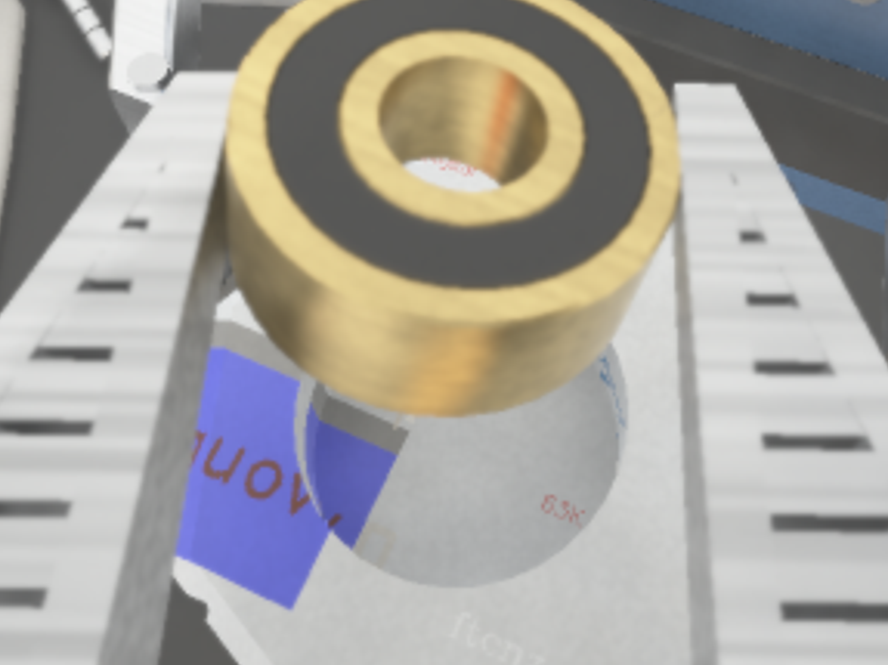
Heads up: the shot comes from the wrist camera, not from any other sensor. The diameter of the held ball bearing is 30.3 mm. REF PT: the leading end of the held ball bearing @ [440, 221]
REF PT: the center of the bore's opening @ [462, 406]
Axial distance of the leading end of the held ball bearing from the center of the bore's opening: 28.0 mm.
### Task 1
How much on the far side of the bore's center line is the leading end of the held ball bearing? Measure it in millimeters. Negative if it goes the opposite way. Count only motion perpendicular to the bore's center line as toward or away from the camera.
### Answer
5
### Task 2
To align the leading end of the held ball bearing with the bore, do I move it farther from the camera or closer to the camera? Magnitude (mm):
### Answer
5 mm closer
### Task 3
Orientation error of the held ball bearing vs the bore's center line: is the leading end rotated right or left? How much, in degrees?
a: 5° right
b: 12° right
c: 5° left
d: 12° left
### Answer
d
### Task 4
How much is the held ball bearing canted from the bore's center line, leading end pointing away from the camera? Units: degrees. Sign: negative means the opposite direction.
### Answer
-7
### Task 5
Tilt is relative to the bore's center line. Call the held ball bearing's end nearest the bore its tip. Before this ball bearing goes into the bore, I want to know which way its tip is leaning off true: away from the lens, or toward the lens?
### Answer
Toward the lens
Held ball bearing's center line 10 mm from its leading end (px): [460, 137]
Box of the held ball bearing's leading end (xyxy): [228, 68, 638, 416]
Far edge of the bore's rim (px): [443, 254]
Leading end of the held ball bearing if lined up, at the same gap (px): [446, 284]
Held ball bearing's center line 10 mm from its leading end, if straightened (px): [432, 154]
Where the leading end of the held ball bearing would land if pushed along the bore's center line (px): [457, 353]
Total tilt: 13°
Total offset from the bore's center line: 5 mm
